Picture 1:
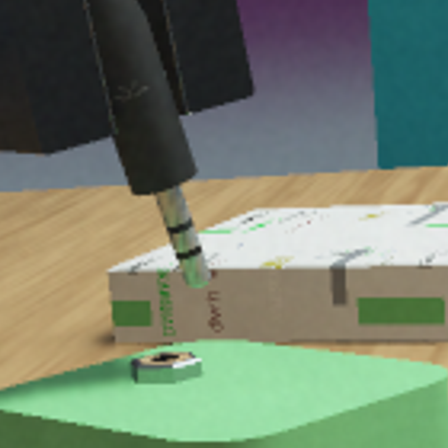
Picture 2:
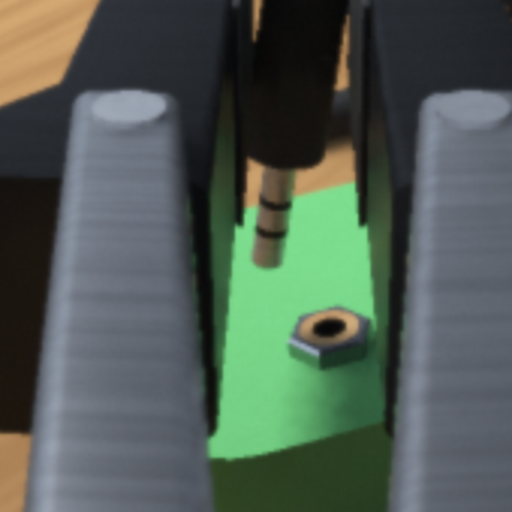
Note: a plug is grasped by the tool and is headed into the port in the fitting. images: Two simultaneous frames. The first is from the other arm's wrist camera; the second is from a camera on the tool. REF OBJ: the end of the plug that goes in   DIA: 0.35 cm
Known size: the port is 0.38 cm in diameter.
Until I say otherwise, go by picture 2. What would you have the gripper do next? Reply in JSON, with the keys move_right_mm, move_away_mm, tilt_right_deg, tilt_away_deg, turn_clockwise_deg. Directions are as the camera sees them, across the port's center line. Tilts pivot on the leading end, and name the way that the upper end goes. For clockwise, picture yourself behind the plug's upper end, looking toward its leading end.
{"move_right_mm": 5.5, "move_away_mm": -1.3, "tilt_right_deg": -15, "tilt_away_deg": 0, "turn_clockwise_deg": 0}
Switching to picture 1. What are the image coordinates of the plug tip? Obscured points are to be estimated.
(199, 284)
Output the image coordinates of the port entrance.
(165, 358)
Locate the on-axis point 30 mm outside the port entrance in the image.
(141, 120)
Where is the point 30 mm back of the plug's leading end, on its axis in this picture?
(122, 58)
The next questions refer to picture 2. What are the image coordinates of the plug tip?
(266, 264)
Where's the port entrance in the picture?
(329, 327)
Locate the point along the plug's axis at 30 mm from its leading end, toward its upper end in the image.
(303, 9)
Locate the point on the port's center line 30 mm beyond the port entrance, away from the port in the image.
(290, 86)
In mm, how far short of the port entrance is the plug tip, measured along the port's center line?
9 mm
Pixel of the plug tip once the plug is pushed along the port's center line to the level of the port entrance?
(278, 329)
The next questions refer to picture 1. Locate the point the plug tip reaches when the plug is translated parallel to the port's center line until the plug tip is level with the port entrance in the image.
(206, 352)
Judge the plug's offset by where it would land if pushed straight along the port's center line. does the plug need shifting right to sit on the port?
no
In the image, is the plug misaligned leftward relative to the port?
No
